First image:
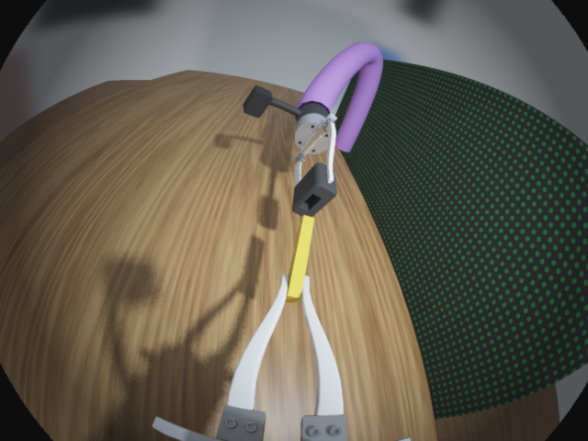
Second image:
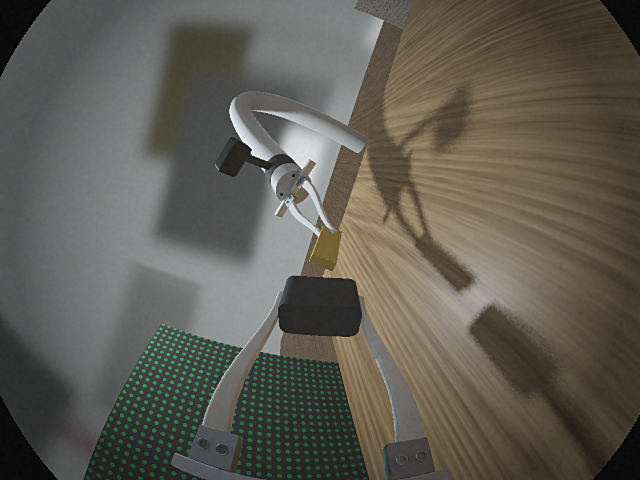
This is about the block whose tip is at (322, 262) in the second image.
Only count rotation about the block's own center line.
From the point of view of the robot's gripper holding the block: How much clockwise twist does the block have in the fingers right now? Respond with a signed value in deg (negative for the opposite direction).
10.6
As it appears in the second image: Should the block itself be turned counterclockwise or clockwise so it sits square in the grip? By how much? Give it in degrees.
clockwise, 10.6°
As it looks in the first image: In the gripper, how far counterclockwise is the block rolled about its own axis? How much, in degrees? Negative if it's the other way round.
-10.6
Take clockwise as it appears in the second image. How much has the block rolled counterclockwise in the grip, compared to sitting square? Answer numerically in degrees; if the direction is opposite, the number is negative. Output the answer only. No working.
10.6
